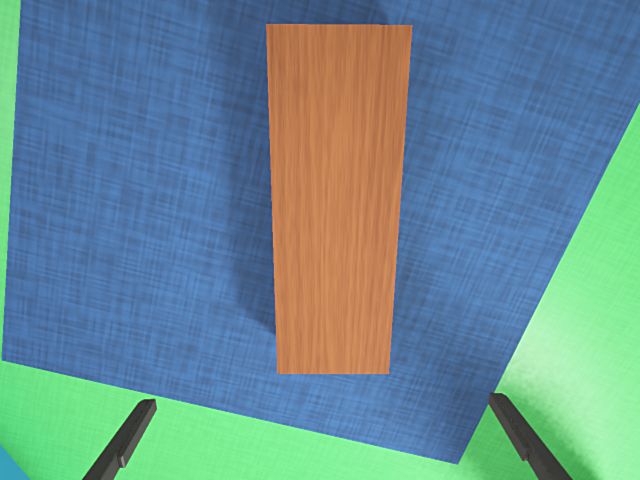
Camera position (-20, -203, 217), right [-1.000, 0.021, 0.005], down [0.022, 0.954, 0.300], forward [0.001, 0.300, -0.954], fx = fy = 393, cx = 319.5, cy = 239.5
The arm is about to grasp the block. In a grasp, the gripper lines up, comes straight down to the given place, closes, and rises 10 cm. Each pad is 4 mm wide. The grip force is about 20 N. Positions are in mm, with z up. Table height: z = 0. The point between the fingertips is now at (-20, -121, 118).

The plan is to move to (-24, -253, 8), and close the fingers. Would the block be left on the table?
Yes.

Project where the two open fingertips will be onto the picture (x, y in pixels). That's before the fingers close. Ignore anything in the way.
(216, 7) and (431, 3)

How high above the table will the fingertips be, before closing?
8 mm
